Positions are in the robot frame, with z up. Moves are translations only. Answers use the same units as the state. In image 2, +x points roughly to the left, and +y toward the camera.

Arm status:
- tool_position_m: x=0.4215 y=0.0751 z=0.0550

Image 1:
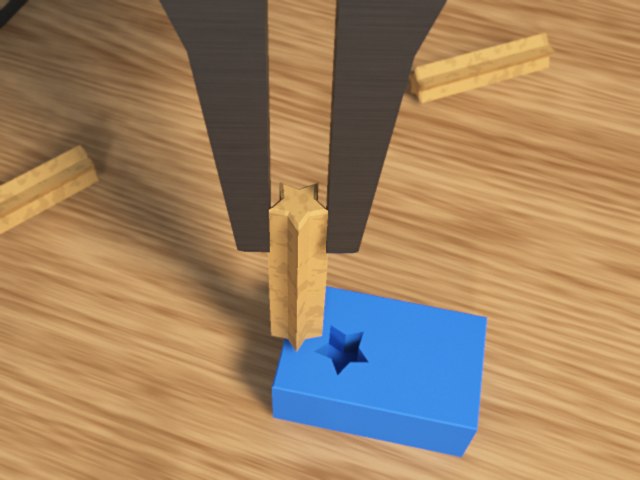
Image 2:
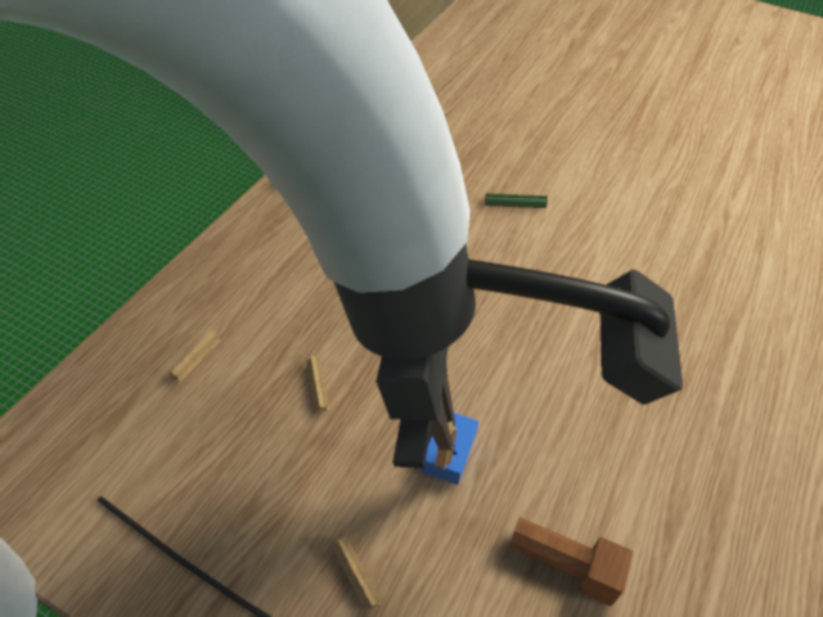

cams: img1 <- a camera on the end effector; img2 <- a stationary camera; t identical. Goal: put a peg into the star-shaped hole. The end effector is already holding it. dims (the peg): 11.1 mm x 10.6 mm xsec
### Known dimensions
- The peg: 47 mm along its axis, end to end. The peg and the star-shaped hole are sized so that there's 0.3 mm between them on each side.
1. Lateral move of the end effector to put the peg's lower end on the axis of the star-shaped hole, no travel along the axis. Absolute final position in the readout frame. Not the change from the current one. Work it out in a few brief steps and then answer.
Now at x=0.4215 y=0.0751 z=0.0550
Move by x=-0.0051 y=-0.0097 z=0.0000
x: 0.4215 - 0.0051 = 0.4164
y: 0.0751 - 0.0097 = 0.0654
z: 0.0550 + 0.0000 = 0.0550
Answer: x=0.4164 y=0.0654 z=0.0550
